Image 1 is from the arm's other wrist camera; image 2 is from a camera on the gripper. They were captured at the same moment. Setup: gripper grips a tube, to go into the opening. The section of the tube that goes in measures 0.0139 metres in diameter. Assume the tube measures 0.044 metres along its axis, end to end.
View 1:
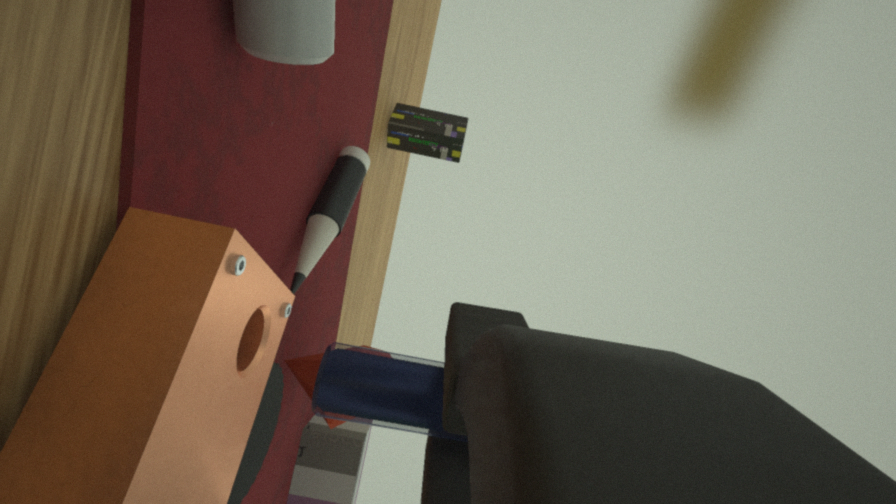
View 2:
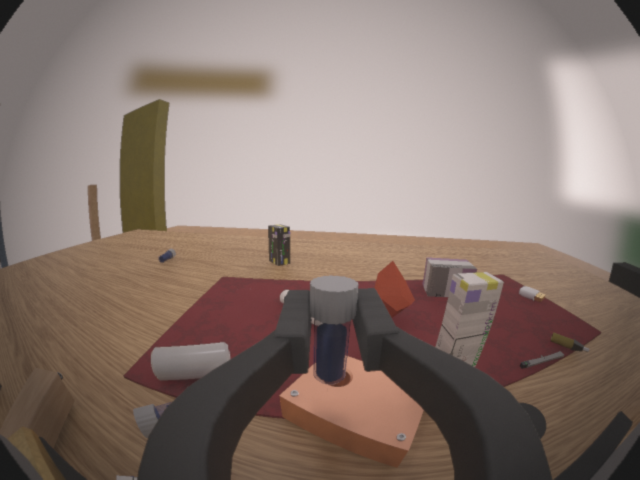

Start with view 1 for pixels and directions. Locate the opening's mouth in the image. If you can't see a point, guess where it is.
(254, 340)
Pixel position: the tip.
(321, 377)
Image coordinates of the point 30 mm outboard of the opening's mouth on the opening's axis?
(376, 365)
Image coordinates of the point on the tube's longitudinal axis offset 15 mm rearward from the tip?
(398, 390)
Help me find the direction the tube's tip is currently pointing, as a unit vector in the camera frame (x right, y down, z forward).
[-0.98, -0.20, -0.07]
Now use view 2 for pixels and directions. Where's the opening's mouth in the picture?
(337, 376)
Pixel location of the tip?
(329, 375)
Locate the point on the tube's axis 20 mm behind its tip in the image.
(331, 338)
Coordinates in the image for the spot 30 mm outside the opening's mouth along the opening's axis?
(340, 334)
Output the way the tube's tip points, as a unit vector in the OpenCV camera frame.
[-0.02, 0.99, 0.14]
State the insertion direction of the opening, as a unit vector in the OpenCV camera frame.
[-0.02, 0.98, 0.19]
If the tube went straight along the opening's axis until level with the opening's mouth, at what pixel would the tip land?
(327, 404)
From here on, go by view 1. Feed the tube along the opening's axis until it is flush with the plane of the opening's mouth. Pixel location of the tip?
(207, 354)
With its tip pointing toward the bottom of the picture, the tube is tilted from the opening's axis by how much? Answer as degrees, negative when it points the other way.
1
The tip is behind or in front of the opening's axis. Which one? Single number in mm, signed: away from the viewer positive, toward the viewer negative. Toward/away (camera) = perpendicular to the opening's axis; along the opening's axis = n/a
-22
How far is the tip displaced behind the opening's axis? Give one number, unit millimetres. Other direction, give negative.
-22
